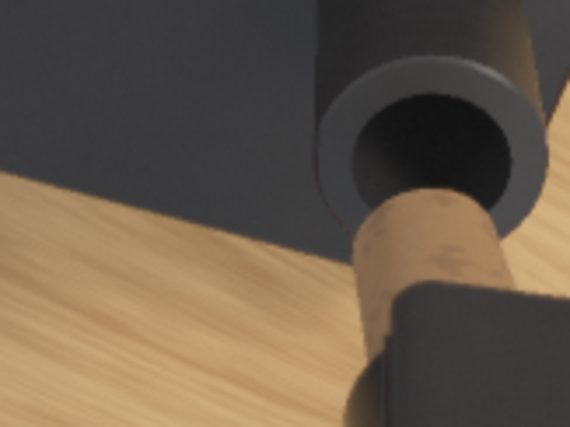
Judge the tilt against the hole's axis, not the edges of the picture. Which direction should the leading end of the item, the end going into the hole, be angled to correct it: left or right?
right
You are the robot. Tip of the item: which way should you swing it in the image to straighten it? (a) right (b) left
a
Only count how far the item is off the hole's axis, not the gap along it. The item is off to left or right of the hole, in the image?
Left
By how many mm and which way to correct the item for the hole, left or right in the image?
1 mm right
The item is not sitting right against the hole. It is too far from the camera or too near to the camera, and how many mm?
Too far from the camera, by 1 mm.
